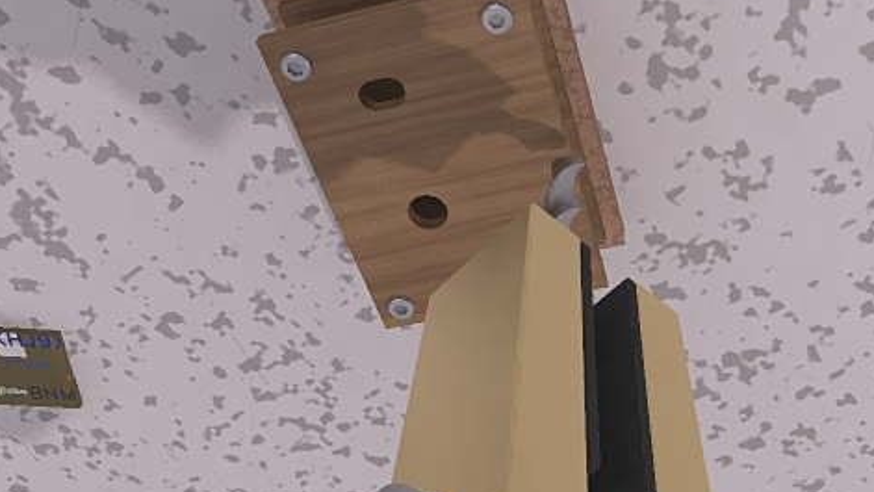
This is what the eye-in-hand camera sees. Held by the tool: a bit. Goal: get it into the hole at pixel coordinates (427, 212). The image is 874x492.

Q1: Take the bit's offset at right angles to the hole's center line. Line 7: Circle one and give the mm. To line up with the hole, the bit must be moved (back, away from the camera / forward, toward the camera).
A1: Back, away from the camera, 18.0 mm
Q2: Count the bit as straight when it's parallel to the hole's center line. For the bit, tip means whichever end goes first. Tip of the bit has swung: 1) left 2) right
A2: 2
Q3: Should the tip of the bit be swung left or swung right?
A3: It should be swung left.
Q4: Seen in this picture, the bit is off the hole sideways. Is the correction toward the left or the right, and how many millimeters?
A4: Toward the left, 24.2 mm
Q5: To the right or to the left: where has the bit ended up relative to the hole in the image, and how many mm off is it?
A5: To the right, 24.2 mm
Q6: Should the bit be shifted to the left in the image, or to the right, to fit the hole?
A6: It should be shifted to the left.
